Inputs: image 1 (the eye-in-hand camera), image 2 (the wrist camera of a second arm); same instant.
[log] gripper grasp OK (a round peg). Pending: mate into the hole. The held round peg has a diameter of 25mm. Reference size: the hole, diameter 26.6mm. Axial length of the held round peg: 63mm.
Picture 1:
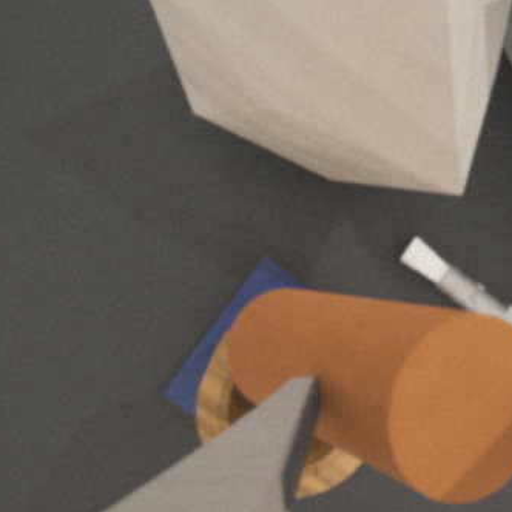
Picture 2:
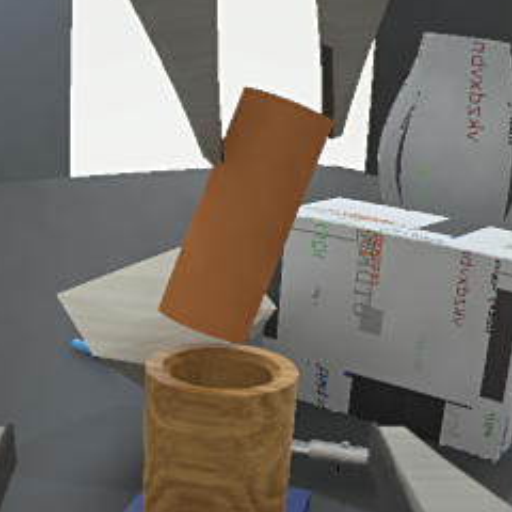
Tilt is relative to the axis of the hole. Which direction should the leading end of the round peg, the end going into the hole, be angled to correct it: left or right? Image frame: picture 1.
right
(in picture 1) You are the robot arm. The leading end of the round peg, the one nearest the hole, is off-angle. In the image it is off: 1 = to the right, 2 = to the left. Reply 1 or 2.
2
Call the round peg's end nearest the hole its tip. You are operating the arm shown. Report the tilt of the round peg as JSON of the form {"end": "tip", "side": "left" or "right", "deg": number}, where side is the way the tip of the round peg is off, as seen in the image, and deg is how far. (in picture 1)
{"end": "tip", "side": "left", "deg": 20}
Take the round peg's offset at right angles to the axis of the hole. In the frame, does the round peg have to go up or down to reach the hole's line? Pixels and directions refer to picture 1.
It has to go down in the frame.
